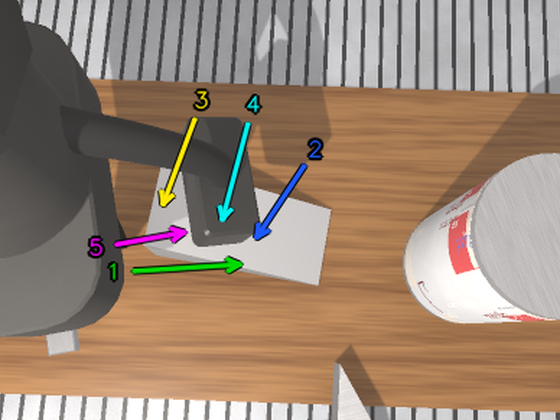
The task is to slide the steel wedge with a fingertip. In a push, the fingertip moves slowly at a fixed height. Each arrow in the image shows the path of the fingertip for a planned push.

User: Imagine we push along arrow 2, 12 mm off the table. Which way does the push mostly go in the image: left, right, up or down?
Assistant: down

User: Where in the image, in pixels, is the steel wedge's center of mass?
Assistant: (219, 224)

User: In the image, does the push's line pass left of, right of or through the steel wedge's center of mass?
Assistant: Right of it

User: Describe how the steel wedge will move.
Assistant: It slides, and turns clockwise by about 30° (seen from above).
